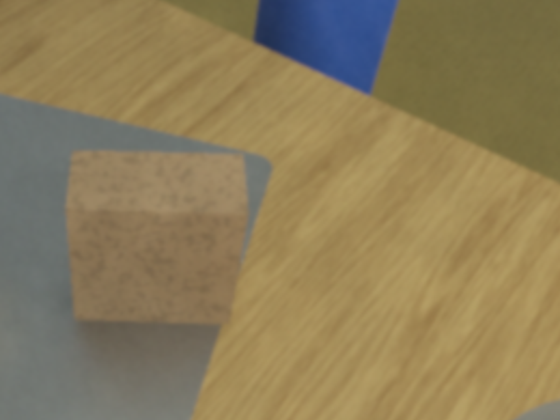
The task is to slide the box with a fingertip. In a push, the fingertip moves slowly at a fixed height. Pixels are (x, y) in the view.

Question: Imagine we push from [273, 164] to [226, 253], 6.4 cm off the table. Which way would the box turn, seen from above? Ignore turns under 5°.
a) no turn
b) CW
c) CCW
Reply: b
